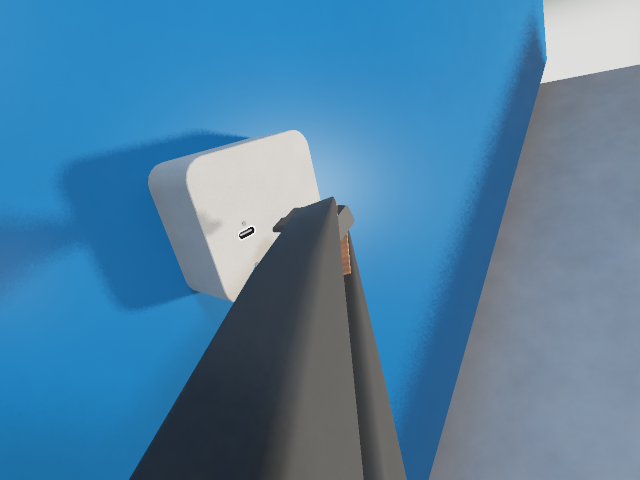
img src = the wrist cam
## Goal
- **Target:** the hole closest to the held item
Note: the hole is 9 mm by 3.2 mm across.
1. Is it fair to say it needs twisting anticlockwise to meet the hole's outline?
No
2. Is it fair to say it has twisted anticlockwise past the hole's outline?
Yes
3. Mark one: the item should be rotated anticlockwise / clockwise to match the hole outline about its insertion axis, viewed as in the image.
clockwise
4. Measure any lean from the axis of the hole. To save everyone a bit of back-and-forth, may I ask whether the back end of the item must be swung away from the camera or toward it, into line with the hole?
Away
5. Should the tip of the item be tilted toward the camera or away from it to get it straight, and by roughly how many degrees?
Toward the camera, 2°
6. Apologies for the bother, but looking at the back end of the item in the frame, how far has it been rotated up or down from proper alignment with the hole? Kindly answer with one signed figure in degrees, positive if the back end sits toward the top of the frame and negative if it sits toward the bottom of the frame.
+3°
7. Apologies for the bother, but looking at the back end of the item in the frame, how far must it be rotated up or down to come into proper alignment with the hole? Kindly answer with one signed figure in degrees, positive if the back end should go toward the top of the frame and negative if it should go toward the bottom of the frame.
-3°
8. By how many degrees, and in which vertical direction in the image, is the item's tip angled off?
3° down
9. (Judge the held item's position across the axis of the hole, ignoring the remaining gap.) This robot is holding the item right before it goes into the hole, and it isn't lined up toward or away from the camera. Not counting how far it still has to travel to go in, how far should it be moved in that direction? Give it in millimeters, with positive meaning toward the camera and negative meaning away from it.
+2 mm
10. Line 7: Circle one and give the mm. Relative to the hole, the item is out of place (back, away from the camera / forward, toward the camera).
Back, away from the camera, 2 mm
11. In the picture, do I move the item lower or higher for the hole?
Move it lower in the picture.
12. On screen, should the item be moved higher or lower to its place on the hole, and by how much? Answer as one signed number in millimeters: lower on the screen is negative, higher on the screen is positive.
-4 mm
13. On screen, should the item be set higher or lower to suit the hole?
lower
